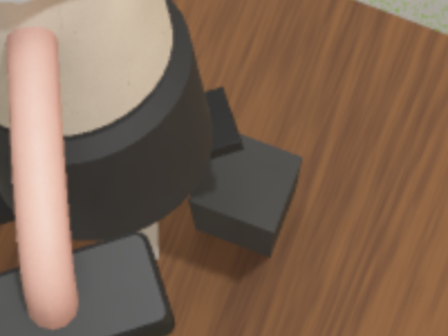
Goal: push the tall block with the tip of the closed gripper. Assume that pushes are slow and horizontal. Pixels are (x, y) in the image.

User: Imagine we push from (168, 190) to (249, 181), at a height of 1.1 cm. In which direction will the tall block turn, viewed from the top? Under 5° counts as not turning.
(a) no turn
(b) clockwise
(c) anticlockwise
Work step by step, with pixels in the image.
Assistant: In the image, it goes mostly right.
The center of mass is at (245, 195). Projected to the push's height, it's at (245, 206).
The push's line passes above the center of mass.
Pushing right, above the center of mass, turns it clockwise.
Answer: b
